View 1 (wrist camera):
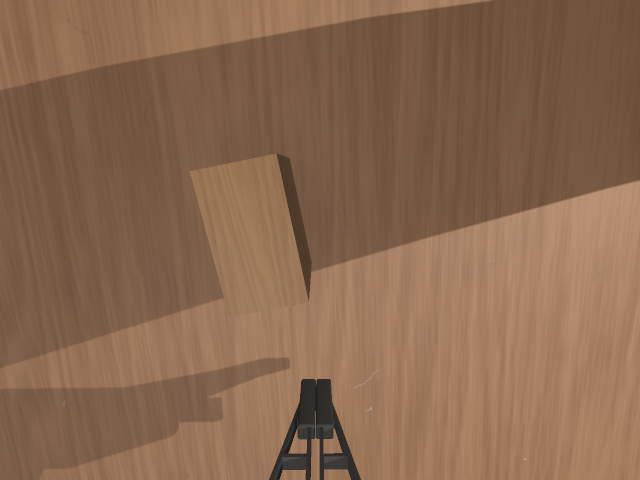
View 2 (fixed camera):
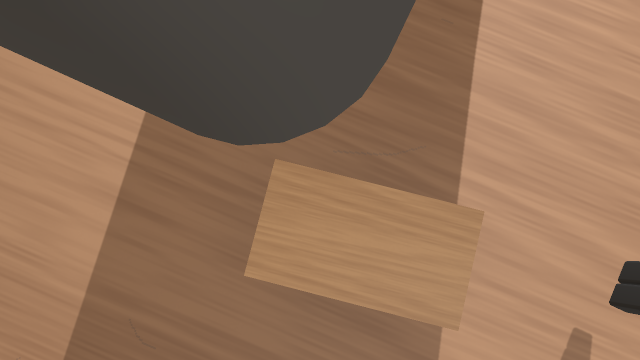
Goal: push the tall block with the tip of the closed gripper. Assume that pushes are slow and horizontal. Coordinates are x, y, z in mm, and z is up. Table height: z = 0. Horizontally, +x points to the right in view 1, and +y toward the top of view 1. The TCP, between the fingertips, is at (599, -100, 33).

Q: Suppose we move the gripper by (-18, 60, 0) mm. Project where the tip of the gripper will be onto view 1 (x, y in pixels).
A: (278, 277)

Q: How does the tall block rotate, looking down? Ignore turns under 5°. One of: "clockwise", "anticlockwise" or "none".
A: none

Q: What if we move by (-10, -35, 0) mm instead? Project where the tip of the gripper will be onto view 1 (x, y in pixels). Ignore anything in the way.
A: (297, 440)

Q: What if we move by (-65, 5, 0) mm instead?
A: (194, 375)

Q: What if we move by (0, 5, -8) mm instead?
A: (316, 368)
